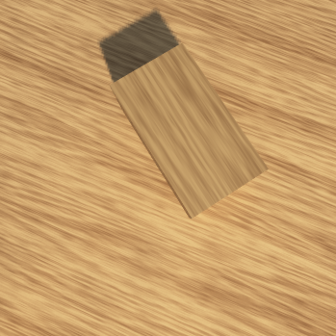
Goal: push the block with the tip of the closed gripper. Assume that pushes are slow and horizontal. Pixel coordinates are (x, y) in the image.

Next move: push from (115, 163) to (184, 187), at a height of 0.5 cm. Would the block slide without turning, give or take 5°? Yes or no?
No

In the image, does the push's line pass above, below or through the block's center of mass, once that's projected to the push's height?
Below it

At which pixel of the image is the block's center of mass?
(186, 136)
